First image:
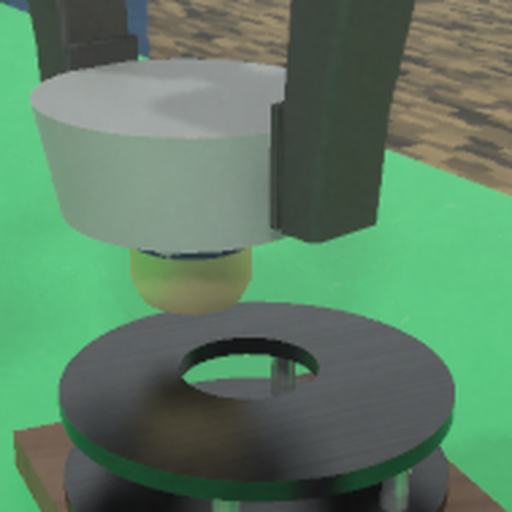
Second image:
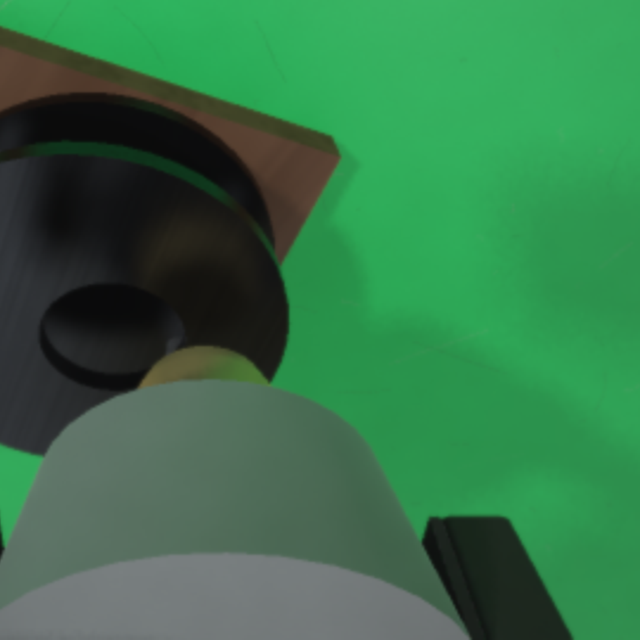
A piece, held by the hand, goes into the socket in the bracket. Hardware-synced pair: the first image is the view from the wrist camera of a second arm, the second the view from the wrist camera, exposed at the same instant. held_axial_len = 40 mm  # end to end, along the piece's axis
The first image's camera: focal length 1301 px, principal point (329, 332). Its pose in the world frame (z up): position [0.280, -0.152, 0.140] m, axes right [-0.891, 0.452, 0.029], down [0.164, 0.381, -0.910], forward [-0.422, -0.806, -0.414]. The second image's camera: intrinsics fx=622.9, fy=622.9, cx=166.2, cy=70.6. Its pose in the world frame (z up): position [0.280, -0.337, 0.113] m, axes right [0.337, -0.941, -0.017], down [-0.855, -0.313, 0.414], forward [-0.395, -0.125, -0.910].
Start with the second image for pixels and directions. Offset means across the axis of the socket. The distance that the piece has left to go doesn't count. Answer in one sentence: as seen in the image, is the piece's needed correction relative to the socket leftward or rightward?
Its needed correction is leftward.
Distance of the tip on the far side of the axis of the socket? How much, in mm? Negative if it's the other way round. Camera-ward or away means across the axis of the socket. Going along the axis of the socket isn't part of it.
-0.6
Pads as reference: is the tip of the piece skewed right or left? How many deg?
0°
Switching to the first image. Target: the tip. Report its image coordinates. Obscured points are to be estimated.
(192, 293)
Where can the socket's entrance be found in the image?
(249, 366)
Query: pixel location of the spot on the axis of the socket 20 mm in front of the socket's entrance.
(249, 269)
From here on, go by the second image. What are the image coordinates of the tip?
(203, 389)
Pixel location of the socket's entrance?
(112, 339)
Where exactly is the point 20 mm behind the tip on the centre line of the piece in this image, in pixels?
(209, 516)
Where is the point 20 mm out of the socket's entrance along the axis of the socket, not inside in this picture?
(99, 445)
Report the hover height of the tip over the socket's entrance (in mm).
10.0
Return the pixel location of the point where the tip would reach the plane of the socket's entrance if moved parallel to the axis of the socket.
(201, 340)
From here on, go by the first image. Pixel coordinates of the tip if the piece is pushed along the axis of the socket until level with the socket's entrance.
(192, 340)
